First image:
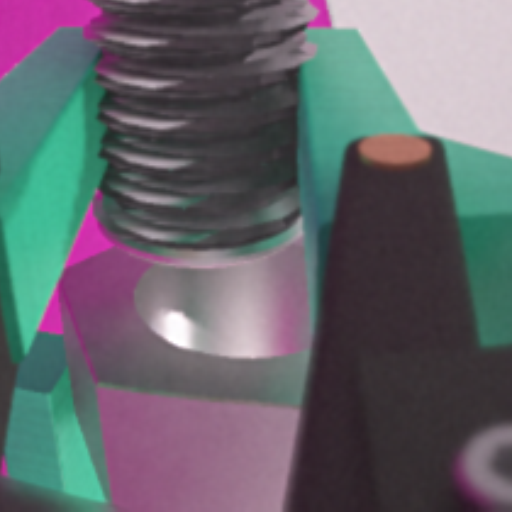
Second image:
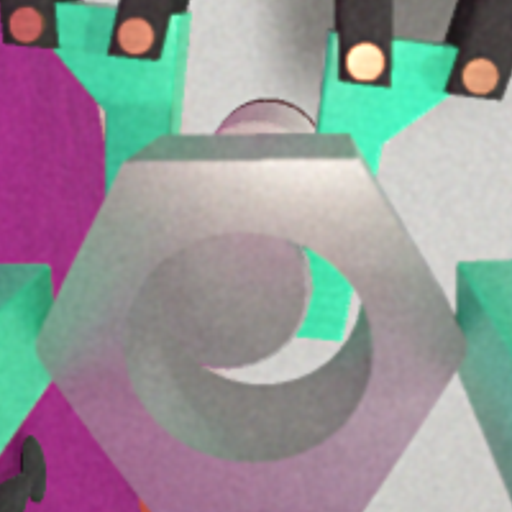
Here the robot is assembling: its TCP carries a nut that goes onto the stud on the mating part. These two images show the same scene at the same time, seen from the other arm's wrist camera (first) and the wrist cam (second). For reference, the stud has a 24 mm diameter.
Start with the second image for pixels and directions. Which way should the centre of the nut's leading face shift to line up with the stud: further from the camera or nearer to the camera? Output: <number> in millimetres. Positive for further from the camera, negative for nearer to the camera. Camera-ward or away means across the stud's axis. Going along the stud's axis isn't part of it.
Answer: 3.7
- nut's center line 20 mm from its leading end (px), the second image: [247, 352]
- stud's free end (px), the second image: [222, 290]
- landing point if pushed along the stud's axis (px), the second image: [262, 273]
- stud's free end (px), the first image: [203, 218]
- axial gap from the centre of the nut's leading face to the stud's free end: 7.5 mm
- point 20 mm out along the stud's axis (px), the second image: [204, 345]
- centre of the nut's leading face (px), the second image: [259, 291]
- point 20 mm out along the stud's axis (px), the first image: [208, 366]
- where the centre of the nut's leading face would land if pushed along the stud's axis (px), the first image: [249, 231]
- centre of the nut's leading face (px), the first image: [249, 292]
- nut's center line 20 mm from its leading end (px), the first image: [251, 428]
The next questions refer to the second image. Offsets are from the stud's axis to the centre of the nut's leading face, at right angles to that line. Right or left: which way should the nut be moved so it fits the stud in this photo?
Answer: left
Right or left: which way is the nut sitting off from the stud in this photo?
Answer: right
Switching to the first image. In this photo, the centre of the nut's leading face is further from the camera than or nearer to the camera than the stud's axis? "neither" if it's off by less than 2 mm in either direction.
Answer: nearer
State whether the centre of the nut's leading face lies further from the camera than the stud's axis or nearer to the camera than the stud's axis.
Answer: nearer
